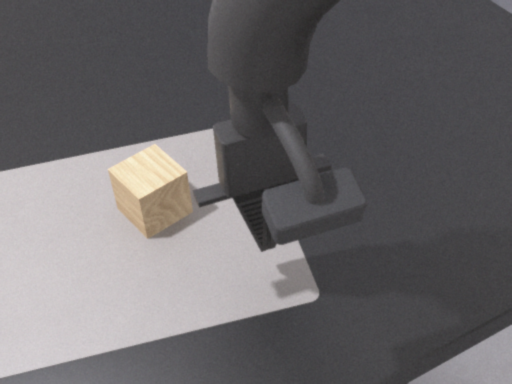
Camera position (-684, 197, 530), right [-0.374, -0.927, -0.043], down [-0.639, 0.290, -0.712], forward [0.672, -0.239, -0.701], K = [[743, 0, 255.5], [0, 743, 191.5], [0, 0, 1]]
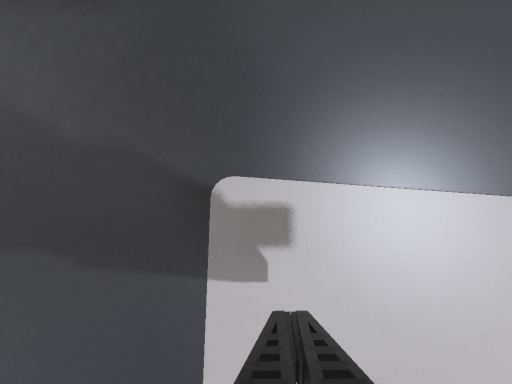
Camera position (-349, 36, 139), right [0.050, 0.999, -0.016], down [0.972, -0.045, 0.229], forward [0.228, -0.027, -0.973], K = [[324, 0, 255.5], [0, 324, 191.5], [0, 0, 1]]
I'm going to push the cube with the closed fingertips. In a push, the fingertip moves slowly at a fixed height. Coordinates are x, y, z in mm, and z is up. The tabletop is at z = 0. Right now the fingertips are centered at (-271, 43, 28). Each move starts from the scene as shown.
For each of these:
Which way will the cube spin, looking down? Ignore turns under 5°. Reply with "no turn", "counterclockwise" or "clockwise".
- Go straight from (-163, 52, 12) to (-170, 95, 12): clockwise
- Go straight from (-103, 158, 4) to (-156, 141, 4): counterclockwise
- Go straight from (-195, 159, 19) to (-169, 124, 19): counterclockwise
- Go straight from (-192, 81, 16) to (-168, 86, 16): counterclockwise
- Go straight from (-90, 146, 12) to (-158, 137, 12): counterclockwise
